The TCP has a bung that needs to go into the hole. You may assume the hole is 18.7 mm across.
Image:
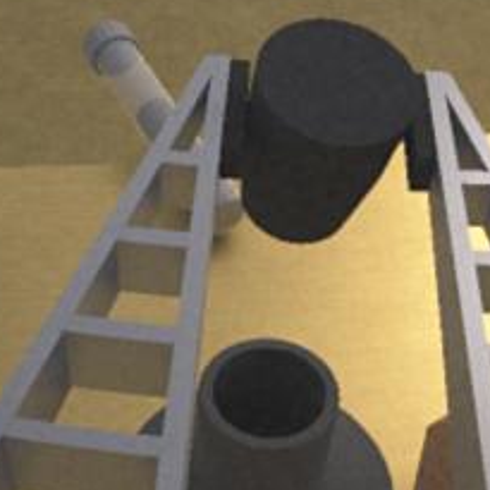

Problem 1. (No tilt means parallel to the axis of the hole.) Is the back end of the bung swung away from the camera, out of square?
No

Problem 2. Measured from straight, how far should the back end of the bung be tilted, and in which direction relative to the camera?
9°, away from the camera

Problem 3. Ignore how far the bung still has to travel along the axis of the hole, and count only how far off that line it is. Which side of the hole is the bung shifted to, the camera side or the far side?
The camera side, 0.8 mm.

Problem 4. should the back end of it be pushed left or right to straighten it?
left
